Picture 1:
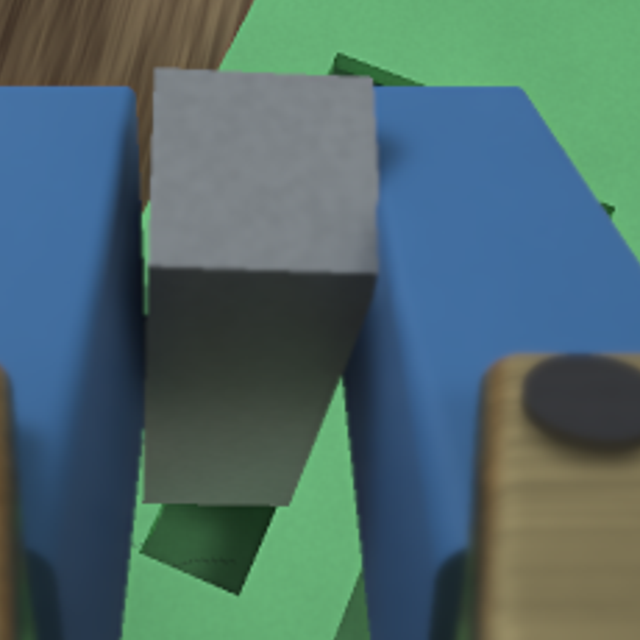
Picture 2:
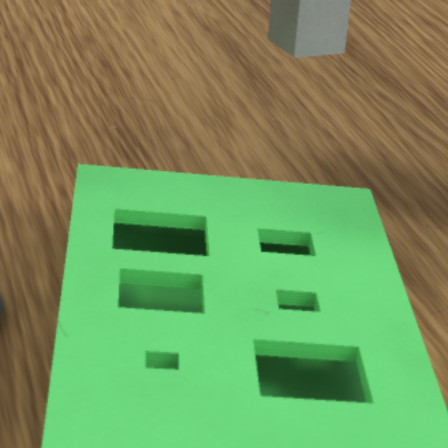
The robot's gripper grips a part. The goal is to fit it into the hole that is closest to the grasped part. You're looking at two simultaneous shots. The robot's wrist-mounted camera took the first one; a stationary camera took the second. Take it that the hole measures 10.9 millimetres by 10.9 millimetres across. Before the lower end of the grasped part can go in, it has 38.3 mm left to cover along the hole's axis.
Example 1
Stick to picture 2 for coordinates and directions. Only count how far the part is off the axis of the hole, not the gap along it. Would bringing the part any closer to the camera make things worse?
No
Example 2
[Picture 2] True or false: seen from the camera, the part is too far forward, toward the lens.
False
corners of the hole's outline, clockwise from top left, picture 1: (183, 457), (280, 498), (238, 596), (139, 552)
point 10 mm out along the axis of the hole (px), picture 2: (292, 195)
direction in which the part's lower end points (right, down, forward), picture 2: [-0.09, 0.83, 0.55]
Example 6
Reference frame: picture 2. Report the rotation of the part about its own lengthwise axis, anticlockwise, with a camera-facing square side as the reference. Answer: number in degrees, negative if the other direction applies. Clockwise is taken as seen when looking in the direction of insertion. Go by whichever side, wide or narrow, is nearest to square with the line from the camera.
+30.5
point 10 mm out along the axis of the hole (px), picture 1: (212, 498)
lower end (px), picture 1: (216, 434)
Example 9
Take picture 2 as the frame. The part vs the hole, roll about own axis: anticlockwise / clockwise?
anticlockwise
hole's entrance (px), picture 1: (210, 525)
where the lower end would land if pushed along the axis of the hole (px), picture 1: (209, 554)
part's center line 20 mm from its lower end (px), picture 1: (236, 326)
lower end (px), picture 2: (305, 46)
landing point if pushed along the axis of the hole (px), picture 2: (279, 235)
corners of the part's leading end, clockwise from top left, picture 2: (267, 38), (316, 35), (344, 53), (294, 57)
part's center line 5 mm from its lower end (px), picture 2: (308, 19)
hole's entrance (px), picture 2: (286, 242)
